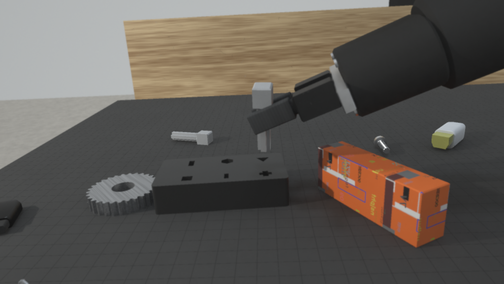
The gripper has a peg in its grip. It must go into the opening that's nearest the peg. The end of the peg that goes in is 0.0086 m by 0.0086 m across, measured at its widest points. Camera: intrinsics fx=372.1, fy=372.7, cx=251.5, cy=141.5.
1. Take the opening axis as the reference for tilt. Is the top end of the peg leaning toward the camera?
Yes
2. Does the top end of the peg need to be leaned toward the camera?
No
